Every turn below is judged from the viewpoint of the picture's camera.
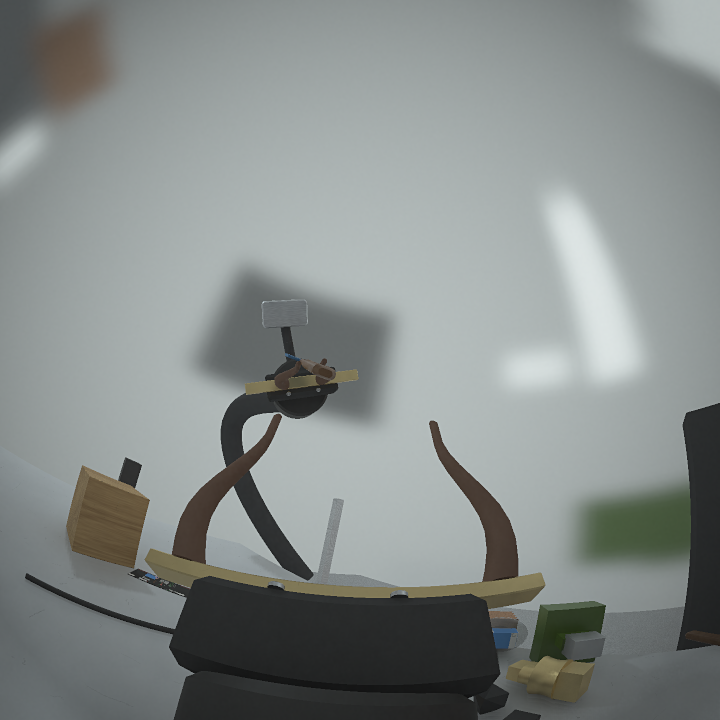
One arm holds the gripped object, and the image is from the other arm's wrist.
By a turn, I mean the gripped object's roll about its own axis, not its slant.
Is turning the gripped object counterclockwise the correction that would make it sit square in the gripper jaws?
yes

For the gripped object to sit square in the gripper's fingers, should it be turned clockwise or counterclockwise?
counterclockwise
